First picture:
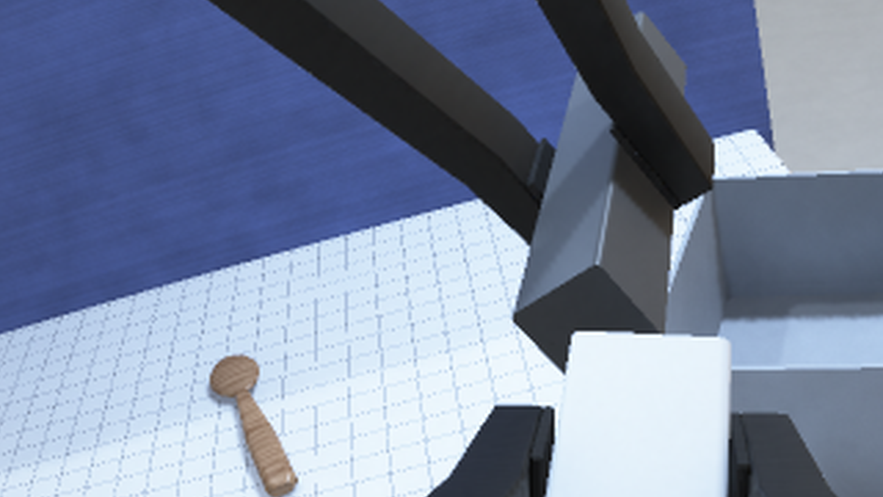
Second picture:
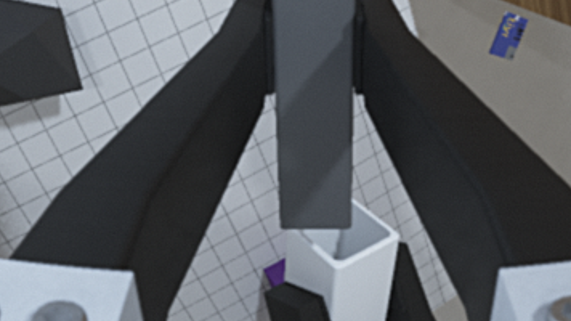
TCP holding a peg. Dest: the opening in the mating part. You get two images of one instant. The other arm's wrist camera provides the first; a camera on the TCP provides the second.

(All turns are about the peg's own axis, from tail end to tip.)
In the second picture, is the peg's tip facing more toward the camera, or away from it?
Away
